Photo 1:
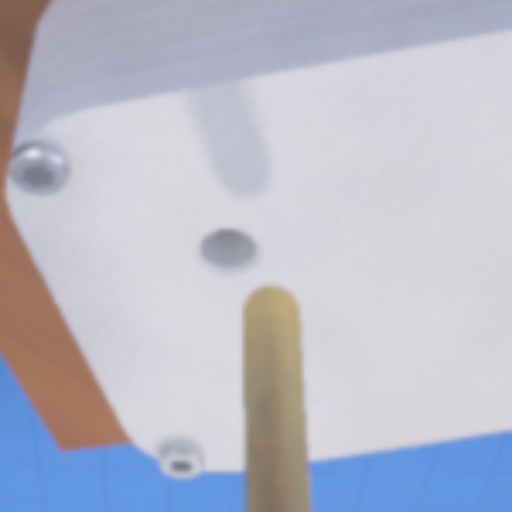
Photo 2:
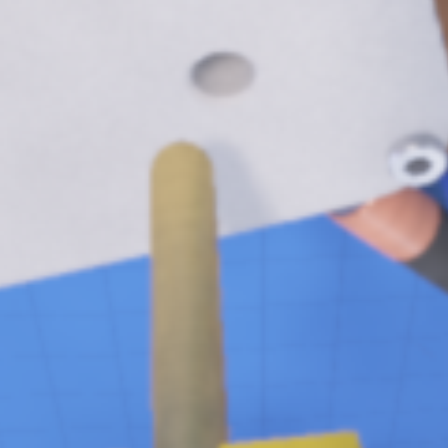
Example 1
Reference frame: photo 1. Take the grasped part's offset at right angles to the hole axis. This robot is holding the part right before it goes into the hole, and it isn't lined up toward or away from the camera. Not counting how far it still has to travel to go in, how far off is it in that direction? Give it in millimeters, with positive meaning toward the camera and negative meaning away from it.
+1.5 mm

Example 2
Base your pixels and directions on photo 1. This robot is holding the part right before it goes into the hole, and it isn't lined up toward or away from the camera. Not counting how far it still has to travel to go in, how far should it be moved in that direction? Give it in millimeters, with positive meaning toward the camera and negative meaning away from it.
-1.5 mm

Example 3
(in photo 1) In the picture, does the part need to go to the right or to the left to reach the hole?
It needs to go to the left.
